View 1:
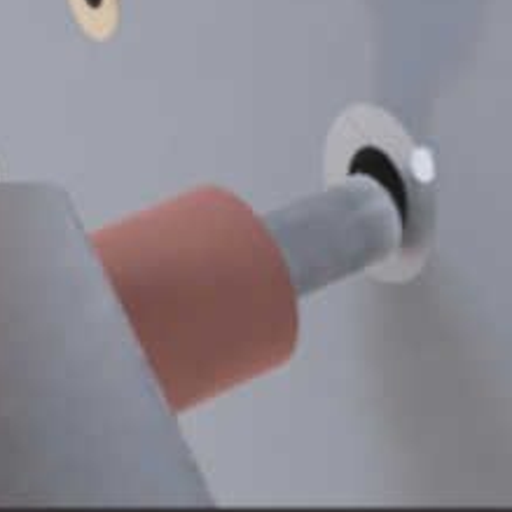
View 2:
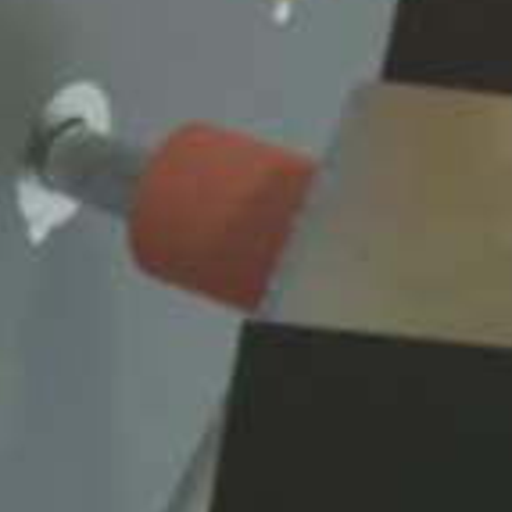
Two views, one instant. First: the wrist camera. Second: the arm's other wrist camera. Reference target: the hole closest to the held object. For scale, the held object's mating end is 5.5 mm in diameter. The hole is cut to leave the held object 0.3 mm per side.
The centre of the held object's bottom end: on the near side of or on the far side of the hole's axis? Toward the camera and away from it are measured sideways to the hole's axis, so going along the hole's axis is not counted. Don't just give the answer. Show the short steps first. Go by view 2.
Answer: View 2: tip at [61, 156], hole at [65, 155]
View 1: tip at [380, 211], hole at [377, 194]
Let g be the gap along the axis, d the offset away from view 2's camera, and s the offset downward in view 2
s ≈ 0.2 mm
In view 2 it looks -0.2 mm out along the axis: 0.87 g + 0.49 d = -0.2
In view 1 it looks 1.1 mm across the axis (down is positive): -0.98 d - 0.2 s = 1.1
Solving: g = 0.4 mm, d = -1.2 mm
Answer: Near side
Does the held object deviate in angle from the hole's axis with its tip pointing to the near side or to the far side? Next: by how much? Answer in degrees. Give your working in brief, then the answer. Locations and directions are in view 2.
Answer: If it were straight, the held object would be seen about 60° from end-on
It's seen about 53° from end-on
Its back end leans 60 - 53 = 7° to the near side, so its tip points to the far side
Answer: Far side, 7 degrees
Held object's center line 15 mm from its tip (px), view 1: [180, 302]
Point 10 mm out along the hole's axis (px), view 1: [238, 232]
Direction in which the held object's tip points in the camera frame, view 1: [0.87, -0.38, 0.33]
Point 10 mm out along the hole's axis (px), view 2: [181, 197]
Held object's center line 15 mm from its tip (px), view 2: [227, 216]
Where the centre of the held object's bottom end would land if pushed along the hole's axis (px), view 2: [56, 155]
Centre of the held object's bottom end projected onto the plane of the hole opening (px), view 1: [386, 210]
